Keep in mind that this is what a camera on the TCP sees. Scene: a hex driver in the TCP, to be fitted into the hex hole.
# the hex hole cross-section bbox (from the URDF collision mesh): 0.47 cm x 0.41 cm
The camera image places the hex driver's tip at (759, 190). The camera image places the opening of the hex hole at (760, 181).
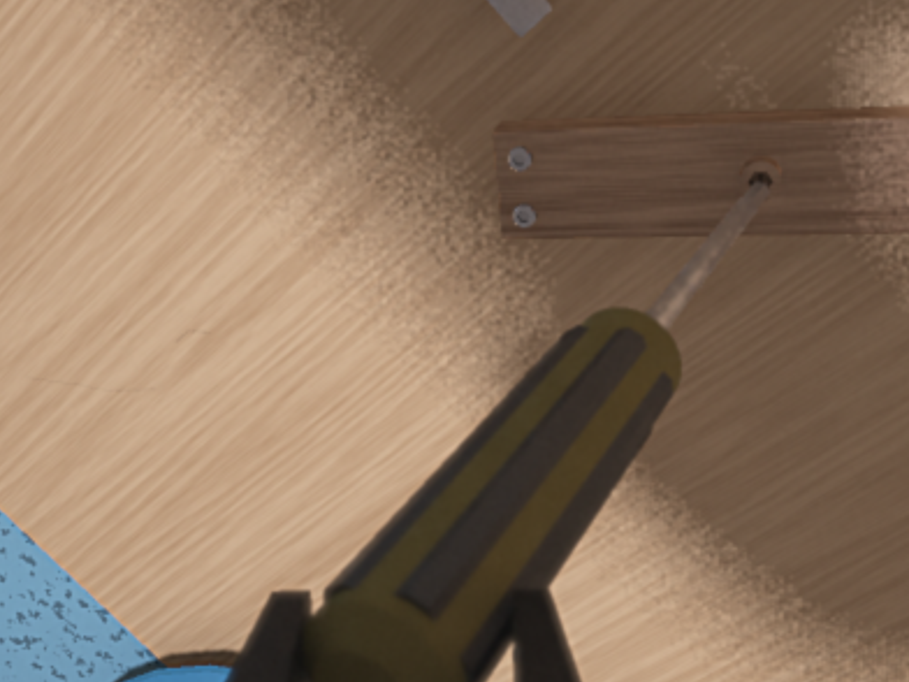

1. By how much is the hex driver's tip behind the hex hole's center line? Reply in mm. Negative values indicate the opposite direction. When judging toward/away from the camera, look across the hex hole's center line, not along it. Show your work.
Tip at (759, 190), hex hole at (760, 181)
Gap along the axis ≈ 0.5 mm
Pushed straight in, it lands at (759, 189)
Its miss has a component of 8.3 px away from the viewer
Scale that way ≈ 4.97 px/mm
Offset = 8.3 / 4.97 = 1.7 mm
Final answer: 1.7
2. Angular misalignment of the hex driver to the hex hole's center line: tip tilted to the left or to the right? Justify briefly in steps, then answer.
Tip at (759, 190)
50 mm back along its center line: (687, 282)
If it were straight, that would be at (758, 284)
The difference has a component of 71.1 px to the left
At about 6.42 px/mm, that's 71.1 / 6.42 = 11.1 mm
Its rear end leans asin(11.1 / 50) = 13° that way, so its tip points to the right
Final answer: Right
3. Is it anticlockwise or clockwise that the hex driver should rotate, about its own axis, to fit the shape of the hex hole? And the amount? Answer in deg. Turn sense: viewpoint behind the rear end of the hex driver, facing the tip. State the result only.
5° anticlockwise
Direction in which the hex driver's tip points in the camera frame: [0.42, -0.41, 0.81]
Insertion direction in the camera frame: [0.20, -0.42, 0.88]
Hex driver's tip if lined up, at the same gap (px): (760, 182)
